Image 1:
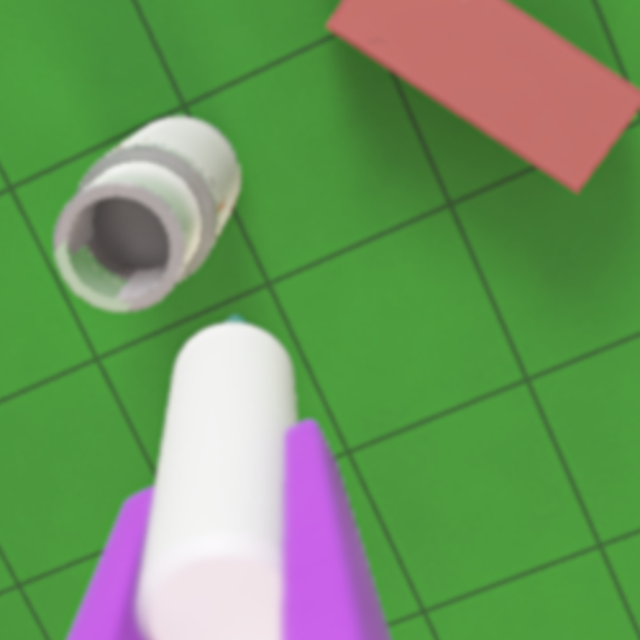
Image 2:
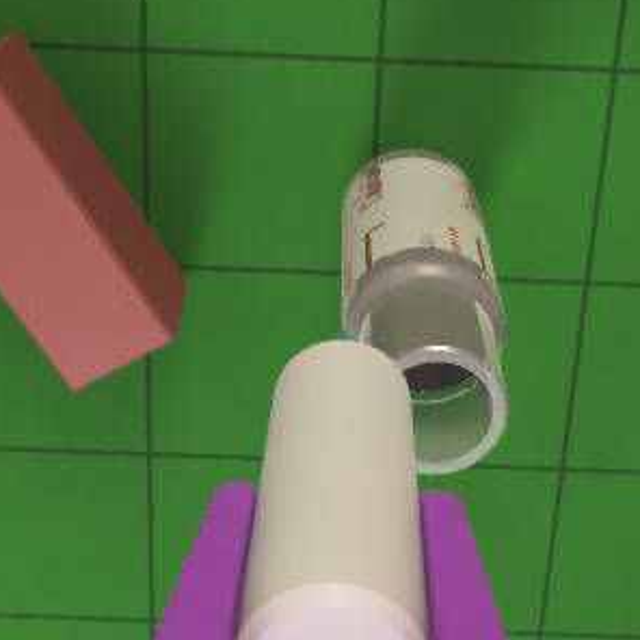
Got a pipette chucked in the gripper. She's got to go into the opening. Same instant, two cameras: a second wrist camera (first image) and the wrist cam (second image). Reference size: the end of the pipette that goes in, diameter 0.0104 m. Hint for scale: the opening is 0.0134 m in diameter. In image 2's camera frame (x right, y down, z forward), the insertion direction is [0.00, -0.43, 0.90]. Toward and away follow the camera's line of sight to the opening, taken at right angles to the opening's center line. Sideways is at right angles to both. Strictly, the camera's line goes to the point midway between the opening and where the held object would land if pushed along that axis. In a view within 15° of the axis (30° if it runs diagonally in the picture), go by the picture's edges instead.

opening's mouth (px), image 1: x=118, y=248
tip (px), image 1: x=236, y=323
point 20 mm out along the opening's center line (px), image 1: x=86, y=285
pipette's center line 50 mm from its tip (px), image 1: x=227, y=535
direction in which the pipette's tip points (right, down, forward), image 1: [0.02, -0.32, 0.95]
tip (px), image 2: x=344, y=338
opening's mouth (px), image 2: x=435, y=413
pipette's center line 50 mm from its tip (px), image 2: x=334, y=584
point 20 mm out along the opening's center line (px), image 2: x=447, y=511
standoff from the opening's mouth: 0.8 cm
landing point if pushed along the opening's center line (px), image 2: x=344, y=305
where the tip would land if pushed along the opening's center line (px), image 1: x=241, y=306
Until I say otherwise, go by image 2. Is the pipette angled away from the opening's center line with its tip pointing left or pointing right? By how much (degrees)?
right, 1°
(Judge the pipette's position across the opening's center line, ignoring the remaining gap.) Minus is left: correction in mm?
9 mm
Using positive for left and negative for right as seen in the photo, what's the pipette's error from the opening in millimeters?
+9 mm
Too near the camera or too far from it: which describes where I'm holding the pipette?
Too near the camera.
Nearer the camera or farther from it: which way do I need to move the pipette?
Farther from it.
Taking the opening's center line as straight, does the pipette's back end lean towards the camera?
yes
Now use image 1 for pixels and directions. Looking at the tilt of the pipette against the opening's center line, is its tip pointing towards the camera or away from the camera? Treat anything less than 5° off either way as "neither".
neither
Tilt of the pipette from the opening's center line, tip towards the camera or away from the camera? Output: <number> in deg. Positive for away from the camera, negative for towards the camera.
-2
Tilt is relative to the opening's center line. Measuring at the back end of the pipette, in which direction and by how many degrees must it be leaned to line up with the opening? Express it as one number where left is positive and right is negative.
+6°
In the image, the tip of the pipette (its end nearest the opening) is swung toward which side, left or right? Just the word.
left
